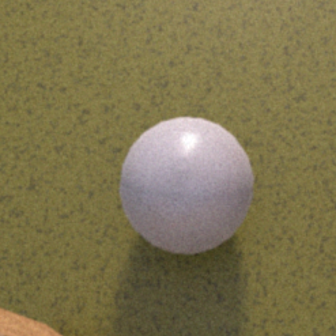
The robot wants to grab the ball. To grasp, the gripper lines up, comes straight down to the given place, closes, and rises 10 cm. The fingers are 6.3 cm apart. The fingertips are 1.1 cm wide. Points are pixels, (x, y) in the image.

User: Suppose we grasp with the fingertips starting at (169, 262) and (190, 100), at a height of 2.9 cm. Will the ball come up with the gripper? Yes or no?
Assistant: Yes
